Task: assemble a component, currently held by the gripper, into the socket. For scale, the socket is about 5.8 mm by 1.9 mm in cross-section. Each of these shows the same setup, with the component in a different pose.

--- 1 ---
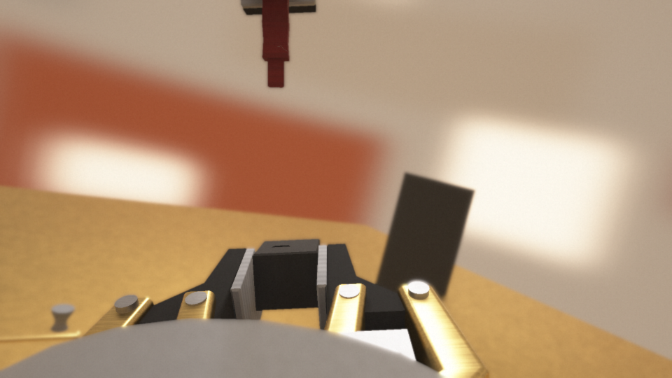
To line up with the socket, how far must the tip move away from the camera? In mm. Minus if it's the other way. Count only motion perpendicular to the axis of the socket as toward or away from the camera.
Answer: -1.1
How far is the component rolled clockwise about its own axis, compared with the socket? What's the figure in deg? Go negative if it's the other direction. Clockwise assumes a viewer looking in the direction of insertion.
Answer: 0
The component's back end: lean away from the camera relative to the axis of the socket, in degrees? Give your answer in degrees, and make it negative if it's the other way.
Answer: 1
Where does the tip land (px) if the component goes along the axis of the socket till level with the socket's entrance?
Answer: (285, 245)
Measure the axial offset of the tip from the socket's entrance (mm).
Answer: 46.0

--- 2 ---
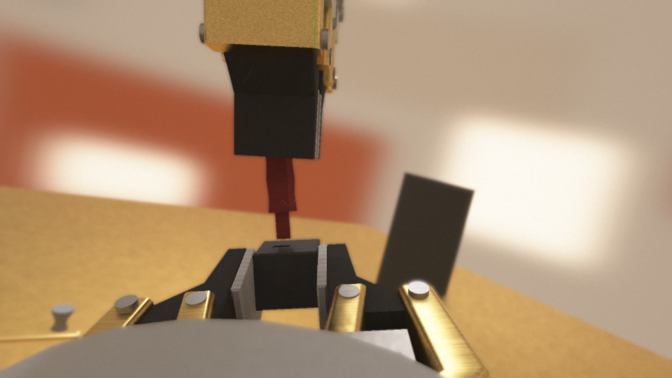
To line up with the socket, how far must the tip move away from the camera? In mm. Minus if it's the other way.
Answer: 0.7
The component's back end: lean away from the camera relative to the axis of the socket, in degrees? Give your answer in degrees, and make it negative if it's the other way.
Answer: 8
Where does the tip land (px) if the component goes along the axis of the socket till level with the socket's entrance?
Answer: (285, 246)
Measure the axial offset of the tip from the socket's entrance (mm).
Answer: 2.2

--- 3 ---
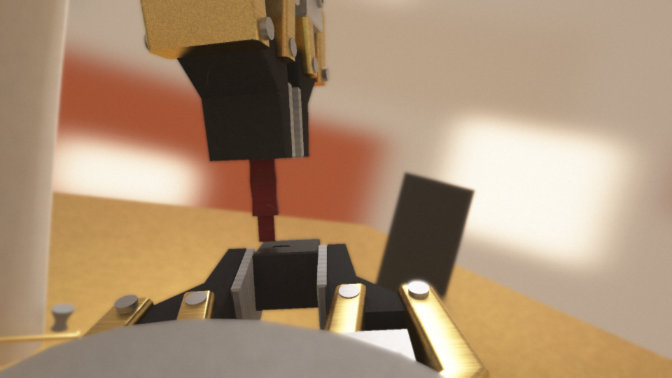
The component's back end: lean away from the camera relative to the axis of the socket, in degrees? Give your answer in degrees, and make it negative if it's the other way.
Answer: 0
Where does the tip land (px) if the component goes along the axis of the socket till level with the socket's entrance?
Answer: (267, 246)
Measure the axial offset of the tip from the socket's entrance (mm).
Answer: 1.7
